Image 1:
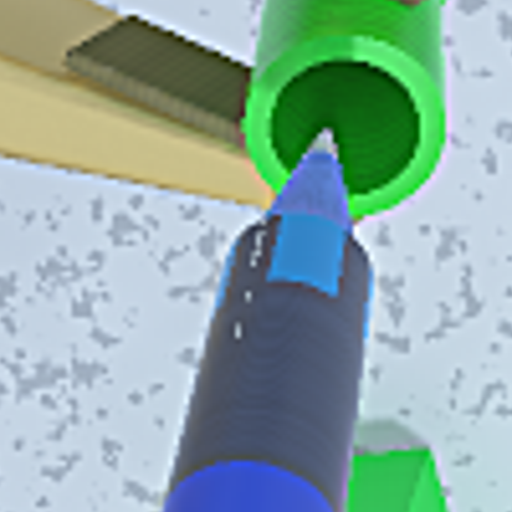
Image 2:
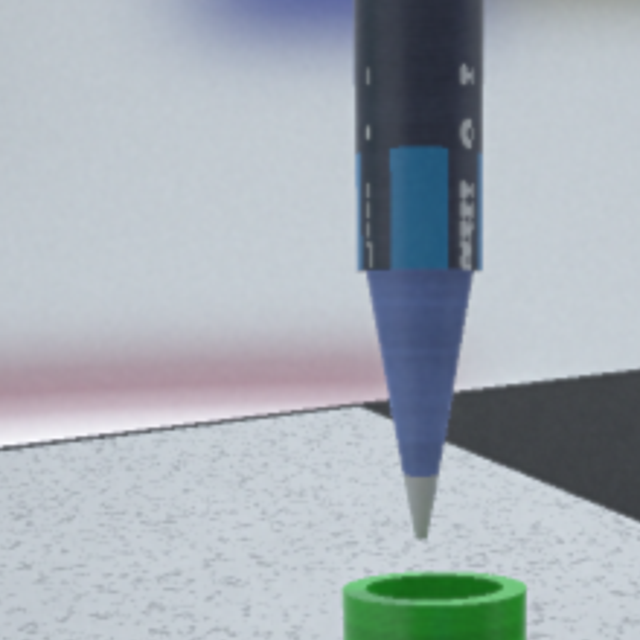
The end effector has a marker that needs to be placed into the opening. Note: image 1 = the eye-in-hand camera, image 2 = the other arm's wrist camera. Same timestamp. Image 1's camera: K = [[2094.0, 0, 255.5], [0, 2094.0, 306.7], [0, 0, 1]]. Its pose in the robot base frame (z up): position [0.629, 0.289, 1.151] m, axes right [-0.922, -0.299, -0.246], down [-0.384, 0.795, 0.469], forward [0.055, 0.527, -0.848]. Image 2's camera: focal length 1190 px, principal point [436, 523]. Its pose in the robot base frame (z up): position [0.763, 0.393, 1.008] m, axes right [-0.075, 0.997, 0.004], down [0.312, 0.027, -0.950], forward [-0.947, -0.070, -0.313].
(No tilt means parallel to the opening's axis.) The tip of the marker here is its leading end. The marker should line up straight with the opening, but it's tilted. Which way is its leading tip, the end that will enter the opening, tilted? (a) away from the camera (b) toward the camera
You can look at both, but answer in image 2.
a

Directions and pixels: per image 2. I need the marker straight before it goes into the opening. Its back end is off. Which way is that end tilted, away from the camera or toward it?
Toward the camera.

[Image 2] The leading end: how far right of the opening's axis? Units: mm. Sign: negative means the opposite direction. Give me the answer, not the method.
-1

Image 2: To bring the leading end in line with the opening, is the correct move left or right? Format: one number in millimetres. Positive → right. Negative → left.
+1

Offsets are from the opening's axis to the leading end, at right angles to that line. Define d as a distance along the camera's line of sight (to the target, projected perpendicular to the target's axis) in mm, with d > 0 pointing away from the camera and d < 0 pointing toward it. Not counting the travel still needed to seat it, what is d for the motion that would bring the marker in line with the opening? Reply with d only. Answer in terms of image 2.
2

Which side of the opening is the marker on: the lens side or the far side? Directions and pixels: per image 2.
the lens side

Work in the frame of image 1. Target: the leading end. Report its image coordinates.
[325, 136]

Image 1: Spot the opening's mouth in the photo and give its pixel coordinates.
[344, 128]

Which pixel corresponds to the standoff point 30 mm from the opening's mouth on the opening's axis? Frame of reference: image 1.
[334, 275]

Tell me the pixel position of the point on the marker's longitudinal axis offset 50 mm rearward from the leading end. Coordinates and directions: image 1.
[272, 414]

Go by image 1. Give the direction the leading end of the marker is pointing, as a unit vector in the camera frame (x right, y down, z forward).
[0.11, -0.50, 0.86]

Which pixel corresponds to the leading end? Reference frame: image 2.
[421, 539]

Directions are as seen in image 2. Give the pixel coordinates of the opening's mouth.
[434, 586]

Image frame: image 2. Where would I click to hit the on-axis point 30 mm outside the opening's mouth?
[431, 313]

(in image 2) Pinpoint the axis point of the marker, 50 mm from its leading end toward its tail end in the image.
[418, 55]

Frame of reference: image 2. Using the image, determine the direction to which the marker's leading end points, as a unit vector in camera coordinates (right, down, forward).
[0.00, 0.98, 0.18]

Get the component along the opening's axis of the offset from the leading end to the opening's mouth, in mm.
6 mm

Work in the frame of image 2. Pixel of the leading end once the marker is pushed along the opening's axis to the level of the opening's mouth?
[421, 590]

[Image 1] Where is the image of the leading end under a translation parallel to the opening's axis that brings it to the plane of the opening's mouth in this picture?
[327, 112]
